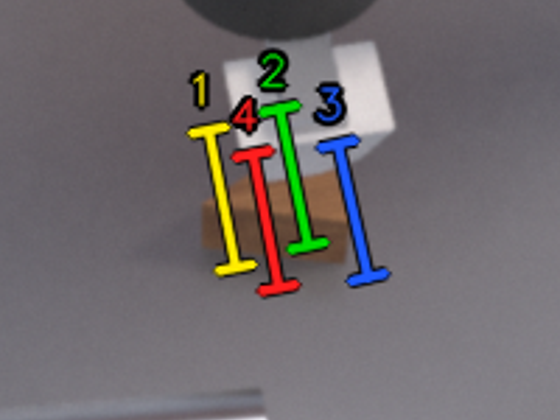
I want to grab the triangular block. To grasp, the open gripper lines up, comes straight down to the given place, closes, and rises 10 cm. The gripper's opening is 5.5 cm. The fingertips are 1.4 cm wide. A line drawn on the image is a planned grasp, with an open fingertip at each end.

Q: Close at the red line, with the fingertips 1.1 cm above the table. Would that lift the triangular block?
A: Yes
